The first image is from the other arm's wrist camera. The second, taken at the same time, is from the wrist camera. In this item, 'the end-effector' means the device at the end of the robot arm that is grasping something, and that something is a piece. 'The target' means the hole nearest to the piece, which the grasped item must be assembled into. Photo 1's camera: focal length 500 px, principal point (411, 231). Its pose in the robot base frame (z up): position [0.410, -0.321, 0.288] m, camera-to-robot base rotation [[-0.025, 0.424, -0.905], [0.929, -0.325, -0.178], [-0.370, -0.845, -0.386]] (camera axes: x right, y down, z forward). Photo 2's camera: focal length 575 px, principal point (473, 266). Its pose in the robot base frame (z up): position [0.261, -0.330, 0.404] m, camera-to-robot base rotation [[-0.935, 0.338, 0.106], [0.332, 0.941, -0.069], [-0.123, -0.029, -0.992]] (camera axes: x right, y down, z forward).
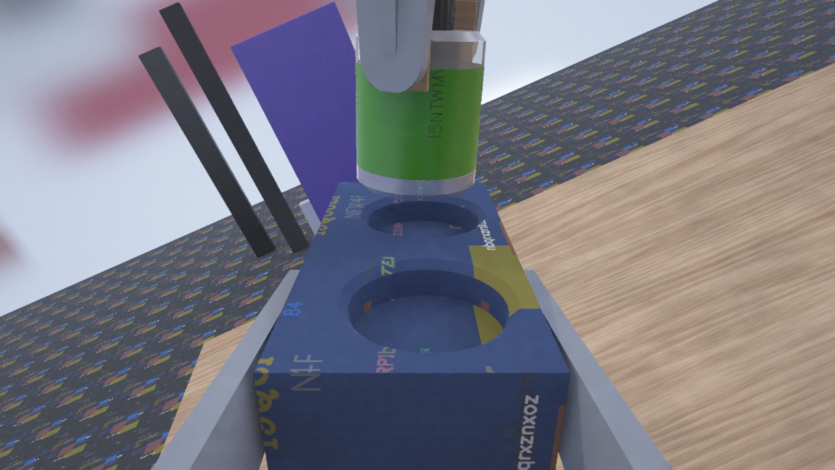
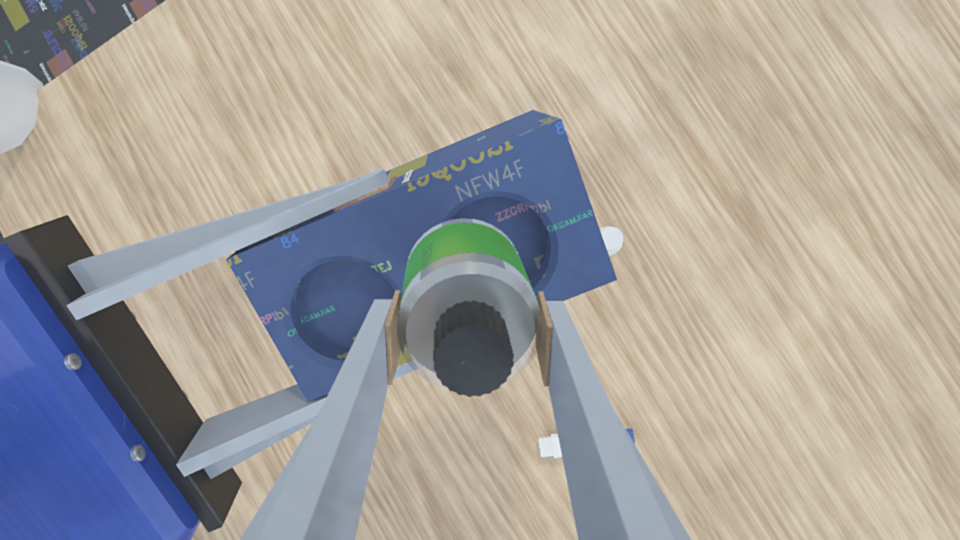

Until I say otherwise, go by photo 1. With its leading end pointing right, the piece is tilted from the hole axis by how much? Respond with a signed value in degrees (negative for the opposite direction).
-1.8
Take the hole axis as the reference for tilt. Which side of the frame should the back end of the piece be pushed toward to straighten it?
Left
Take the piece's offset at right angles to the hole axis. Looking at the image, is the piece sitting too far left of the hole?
Yes
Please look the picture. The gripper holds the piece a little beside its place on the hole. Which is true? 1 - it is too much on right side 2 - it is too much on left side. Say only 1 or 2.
2
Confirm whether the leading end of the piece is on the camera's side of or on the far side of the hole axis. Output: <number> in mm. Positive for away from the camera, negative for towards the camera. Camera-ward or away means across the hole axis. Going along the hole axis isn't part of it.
-10.0
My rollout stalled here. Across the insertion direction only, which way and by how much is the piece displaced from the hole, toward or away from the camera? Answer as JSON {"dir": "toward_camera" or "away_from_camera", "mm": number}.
{"dir": "toward_camera", "mm": 10.0}
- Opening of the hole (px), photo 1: (423, 213)
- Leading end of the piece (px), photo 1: (415, 183)
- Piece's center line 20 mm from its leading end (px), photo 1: (418, 109)
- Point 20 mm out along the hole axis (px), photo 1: (423, 147)
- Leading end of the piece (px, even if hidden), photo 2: (463, 271)
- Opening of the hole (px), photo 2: (496, 253)
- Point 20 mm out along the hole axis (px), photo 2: (502, 274)
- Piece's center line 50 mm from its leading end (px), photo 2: (473, 359)
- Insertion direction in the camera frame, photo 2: [-0.05, -0.31, 0.95]
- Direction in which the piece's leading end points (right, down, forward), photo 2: [-0.05, -0.34, 0.94]
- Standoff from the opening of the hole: 12.4 mm
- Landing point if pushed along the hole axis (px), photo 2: (462, 258)
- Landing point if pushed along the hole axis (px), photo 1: (415, 225)
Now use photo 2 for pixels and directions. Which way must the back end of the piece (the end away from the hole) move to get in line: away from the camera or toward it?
Toward it
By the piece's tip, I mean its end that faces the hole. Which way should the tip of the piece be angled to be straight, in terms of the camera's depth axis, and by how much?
Away from the camera, 1.8°
